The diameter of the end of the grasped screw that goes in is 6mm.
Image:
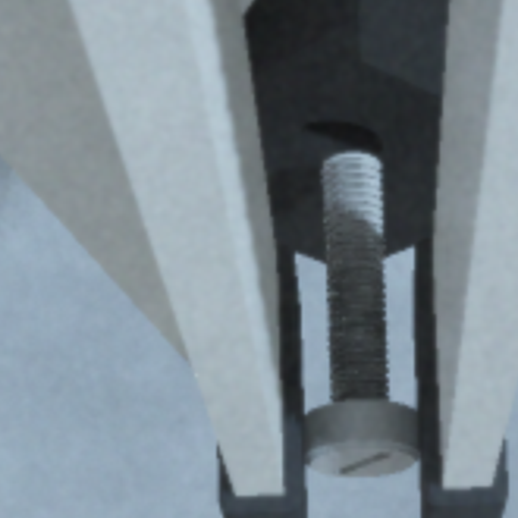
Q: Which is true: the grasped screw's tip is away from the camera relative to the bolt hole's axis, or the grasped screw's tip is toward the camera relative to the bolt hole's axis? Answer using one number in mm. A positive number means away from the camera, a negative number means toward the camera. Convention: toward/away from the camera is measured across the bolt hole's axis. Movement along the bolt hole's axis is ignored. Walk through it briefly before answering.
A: Tip at (351, 164), bolt hole at (337, 142)
Gap along the axis ≈ 2.7 mm
Pushed straight in, it lands at (353, 139)
Its miss has a component of 4.0 px toward the camera
Scale that way ≈ 4.46 px/mm
Offset = 4.0 / 4.46 = 0.9 mm
=> -0.9

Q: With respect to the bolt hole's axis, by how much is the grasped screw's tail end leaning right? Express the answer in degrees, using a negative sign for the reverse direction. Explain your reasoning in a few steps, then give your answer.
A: Tip at (351, 164)
30 mm back along its center line: (362, 456)
If it were straight, that would be at (326, 455)
The difference has a component of 36.1 px right
At about 10.34 px/mm, that's 36.1 / 10.34 = 3.5 mm
Its tail end leans asin(3.5 / 30) = 7° that way, so its tip points left
=> 7
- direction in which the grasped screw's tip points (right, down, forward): [-0.04, -0.99, 0.17]
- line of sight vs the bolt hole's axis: 65°
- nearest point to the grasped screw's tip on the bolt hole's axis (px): (335, 167)
